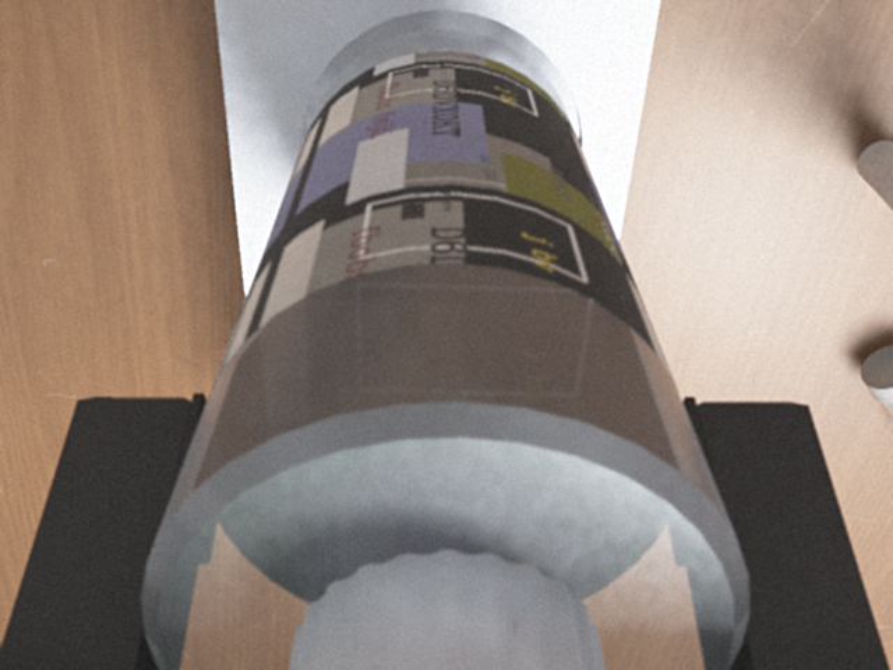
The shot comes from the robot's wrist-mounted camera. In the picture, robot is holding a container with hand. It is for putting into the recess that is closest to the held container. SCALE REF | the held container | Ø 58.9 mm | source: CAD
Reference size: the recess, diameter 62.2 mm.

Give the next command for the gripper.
Shift the container 1.5 mm toward the camera. Then guide it straight in.
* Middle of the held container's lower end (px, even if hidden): [441, 164]
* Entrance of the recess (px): [441, 157]
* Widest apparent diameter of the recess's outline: 283 px
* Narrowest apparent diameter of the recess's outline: 269 px
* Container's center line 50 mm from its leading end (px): [442, 275]
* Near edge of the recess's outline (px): [440, 10]
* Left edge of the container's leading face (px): [317, 165]
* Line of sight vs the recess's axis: 21°
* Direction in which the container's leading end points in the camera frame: [-0.01, -0.55, 0.84]
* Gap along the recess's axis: 0.2 mm
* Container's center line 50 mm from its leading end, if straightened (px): [442, 276]
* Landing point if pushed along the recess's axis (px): [441, 164]
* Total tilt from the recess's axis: 0°
